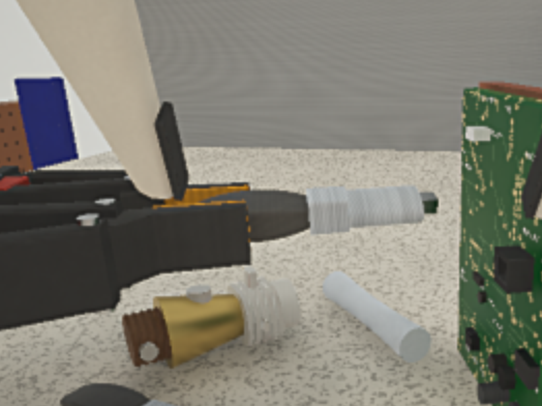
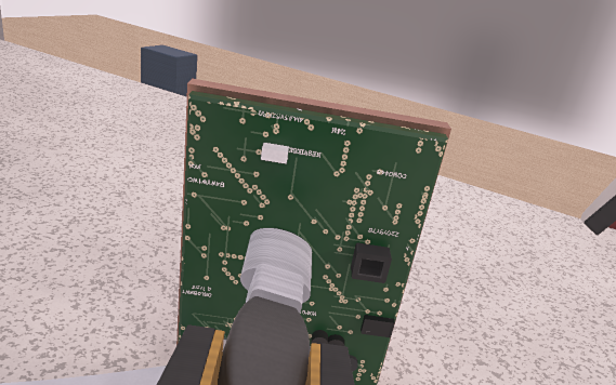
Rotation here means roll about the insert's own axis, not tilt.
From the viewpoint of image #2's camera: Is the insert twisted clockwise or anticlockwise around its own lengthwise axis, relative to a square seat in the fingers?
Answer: clockwise
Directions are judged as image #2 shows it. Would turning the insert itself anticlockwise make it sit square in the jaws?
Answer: yes
